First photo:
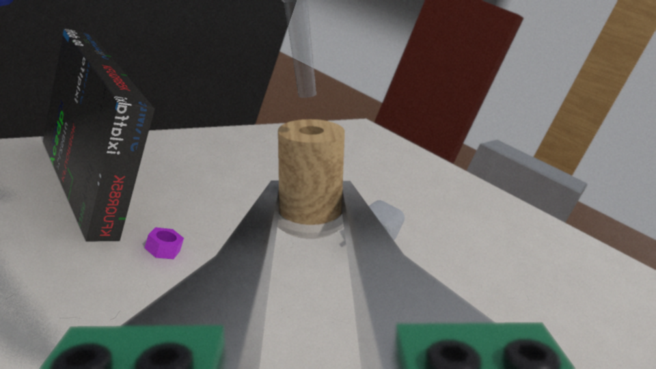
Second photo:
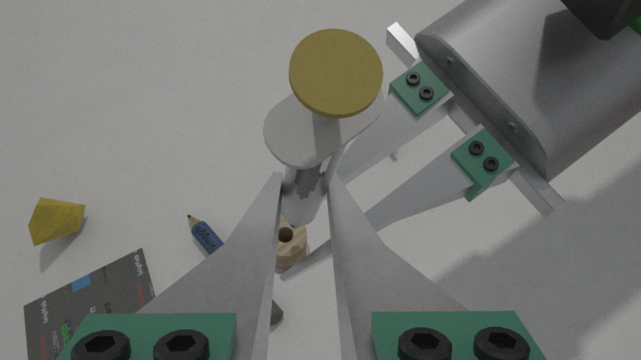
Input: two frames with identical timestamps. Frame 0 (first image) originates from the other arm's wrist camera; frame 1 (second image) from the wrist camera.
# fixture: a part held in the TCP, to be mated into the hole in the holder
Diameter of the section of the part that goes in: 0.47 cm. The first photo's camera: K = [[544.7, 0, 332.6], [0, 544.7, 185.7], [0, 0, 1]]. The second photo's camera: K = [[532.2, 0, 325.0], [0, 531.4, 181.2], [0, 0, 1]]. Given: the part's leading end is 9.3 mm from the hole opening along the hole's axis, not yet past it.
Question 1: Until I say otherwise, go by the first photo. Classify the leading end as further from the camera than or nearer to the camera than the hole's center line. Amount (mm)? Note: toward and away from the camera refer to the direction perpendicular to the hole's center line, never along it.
nearer, 3.5 mm
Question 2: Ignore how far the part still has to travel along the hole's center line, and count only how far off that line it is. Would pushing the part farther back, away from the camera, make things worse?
No
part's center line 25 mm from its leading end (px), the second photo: (299, 205)
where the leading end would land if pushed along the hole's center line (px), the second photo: (295, 231)
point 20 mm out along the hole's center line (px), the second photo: (284, 215)
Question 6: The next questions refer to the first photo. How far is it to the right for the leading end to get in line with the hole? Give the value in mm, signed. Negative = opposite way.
1.0
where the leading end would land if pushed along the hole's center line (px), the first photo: (307, 135)
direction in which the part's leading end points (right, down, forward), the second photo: [-0.11, 0.27, 0.96]
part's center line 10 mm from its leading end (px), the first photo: (301, 48)
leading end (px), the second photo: (295, 222)
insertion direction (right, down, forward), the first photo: [-0.03, 0.90, 0.44]
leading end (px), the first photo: (307, 95)
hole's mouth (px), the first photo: (311, 130)
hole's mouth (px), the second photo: (285, 234)
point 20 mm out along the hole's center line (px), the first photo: (312, 41)
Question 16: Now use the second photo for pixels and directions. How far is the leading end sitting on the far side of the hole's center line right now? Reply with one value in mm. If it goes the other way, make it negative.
1.1
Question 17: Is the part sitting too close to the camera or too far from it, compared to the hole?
Too far
